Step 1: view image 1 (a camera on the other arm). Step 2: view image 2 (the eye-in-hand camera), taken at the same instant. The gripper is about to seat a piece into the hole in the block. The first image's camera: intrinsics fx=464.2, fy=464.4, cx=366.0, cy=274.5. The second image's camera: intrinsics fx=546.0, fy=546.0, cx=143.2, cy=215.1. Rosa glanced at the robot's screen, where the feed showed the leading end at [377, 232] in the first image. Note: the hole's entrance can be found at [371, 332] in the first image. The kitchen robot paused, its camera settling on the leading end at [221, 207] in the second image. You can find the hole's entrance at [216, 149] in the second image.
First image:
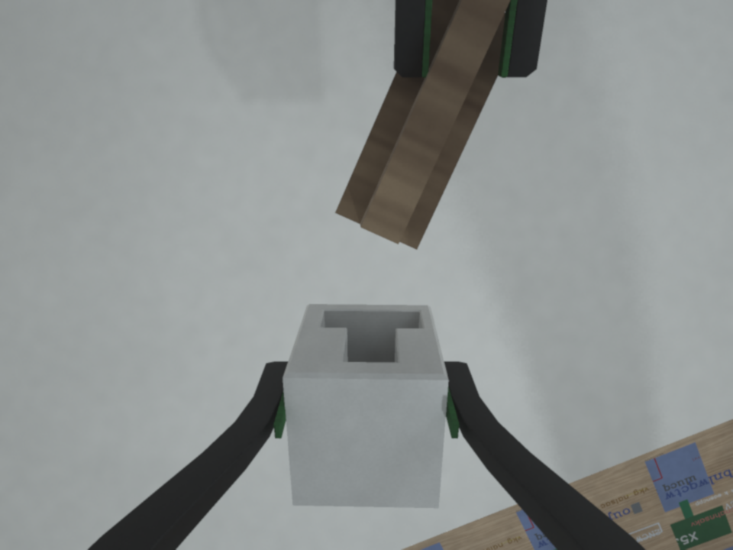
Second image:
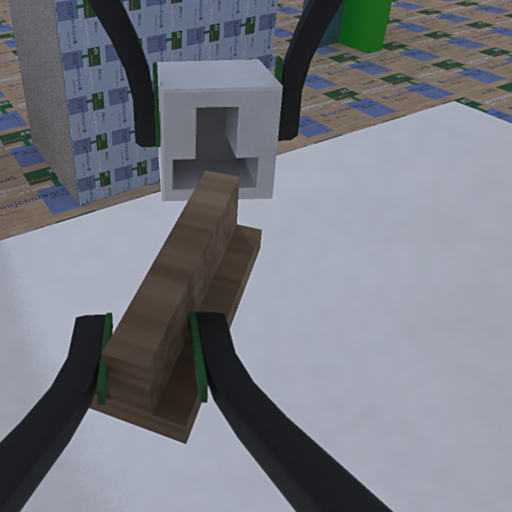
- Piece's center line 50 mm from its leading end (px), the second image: [160, 331]
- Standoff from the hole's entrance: 27.0 mm
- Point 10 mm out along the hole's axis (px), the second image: [220, 160]
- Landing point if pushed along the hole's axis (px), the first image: [376, 319]
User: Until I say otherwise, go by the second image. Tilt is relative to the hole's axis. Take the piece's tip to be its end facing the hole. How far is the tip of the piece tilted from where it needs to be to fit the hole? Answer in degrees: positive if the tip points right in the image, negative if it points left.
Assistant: +27°
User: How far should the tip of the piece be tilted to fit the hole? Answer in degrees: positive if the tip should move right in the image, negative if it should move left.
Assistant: -27°
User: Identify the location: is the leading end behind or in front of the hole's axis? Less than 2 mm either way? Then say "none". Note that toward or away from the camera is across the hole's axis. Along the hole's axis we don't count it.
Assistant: Behind
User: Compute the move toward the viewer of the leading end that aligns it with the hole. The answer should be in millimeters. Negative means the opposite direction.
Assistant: +7.8
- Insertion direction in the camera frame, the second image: [-0.01, -0.47, 0.88]
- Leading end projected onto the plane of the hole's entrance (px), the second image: [211, 173]
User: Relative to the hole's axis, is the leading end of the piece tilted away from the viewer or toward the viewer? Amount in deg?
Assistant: Toward, 5°
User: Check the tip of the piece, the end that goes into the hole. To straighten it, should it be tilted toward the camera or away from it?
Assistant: Away from it
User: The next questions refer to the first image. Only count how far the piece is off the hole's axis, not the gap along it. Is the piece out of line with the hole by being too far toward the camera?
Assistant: No
